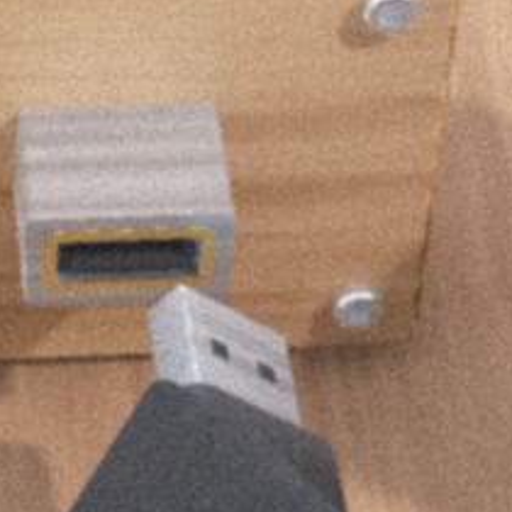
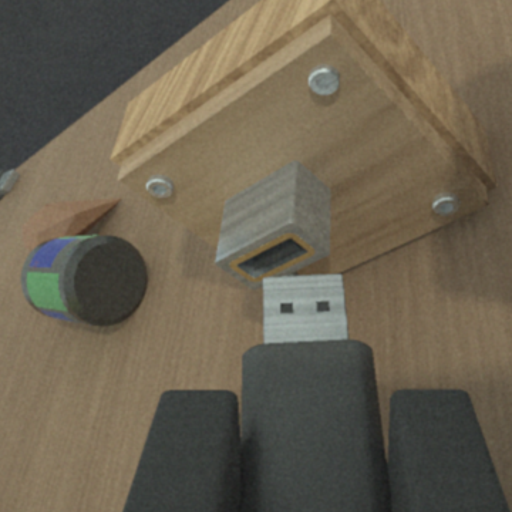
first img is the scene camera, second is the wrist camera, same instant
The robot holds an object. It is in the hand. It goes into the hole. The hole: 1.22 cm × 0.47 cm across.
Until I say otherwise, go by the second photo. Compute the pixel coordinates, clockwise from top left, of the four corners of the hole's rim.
(235, 265), (290, 236), (309, 251), (254, 278)

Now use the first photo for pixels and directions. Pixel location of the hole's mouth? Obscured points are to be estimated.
(129, 260)

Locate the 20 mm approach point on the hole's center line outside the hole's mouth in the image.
(151, 430)

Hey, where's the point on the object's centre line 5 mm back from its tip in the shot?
(223, 369)

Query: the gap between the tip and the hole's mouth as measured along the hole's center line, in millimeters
7 mm

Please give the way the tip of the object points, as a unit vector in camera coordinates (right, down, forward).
[-0.14, -0.80, 0.58]

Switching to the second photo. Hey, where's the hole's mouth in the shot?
(271, 258)

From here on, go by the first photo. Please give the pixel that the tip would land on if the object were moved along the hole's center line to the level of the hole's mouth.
(206, 263)

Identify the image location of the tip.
(215, 323)

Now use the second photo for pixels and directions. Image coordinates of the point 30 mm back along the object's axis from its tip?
(314, 485)

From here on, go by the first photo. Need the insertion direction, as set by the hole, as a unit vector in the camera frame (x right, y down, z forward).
[-0.11, -0.75, 0.66]

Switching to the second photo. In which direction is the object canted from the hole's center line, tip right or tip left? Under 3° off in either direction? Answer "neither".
left

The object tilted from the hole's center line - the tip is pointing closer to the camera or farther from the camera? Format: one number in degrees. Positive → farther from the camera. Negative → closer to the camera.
-2

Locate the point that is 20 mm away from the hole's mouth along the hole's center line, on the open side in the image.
(262, 367)

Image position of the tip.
(303, 282)

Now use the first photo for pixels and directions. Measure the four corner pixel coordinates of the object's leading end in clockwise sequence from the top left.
(143, 312), (180, 281), (285, 335), (249, 364)

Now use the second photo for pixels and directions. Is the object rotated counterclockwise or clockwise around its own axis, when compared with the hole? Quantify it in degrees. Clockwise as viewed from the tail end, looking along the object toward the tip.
clockwise, 39°

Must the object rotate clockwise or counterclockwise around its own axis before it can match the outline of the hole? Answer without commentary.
counterclockwise

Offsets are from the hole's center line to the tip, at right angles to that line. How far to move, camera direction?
4 mm away from the camera.

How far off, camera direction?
4 mm too close to the camera.

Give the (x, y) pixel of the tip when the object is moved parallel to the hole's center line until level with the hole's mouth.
(304, 245)

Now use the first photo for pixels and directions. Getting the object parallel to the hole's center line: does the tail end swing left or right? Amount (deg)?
left, 1°

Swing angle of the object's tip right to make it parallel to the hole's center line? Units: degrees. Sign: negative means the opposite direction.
1

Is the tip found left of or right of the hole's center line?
right
